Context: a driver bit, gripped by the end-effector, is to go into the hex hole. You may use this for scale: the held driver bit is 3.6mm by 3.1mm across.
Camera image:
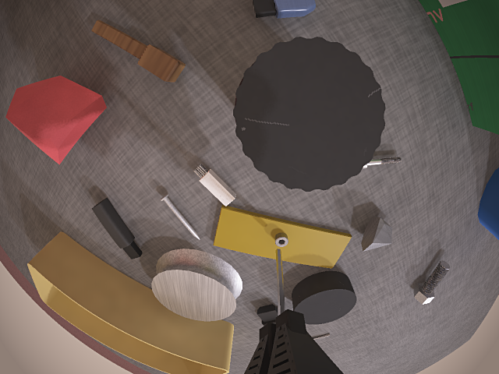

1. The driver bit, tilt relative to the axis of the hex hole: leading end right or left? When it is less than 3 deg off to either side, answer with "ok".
ok

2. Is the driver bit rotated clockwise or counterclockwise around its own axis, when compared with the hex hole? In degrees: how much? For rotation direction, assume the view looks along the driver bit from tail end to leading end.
Hard to tell from this view: probably between 63.0 deg clockwise and 5.0 deg clockwise. A closer look or another angle would help.

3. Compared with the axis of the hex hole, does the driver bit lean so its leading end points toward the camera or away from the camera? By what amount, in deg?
1.7 deg toward

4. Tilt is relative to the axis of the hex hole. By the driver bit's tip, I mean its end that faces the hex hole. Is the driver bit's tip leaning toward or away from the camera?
It's leaning toward the camera.

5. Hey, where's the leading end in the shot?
(278, 250)

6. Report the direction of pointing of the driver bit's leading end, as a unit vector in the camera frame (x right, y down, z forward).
[0.07, -0.43, 0.90]

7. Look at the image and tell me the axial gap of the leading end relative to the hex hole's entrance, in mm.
8.4

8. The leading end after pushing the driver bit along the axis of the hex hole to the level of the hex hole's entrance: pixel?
(277, 242)
